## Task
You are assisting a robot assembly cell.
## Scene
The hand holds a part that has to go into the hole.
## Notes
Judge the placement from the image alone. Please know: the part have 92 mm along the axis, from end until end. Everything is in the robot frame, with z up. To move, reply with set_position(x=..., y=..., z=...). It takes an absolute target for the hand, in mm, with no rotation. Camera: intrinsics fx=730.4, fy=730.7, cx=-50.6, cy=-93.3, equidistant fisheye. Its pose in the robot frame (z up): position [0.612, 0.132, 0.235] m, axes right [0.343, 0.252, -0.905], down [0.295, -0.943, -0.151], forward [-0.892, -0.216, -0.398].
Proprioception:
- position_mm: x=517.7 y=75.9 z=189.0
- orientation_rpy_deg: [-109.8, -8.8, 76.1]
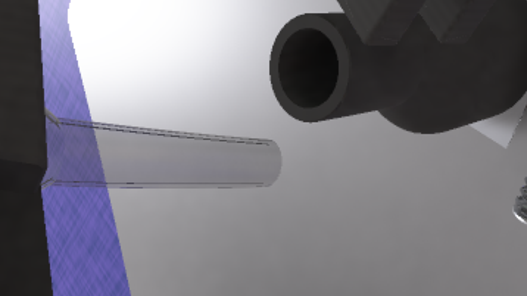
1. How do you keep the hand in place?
set_position(x=517.7, y=75.9, z=189.0)
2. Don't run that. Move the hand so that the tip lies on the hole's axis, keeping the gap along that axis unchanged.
set_position(x=499.2, y=85.9, z=189.7)
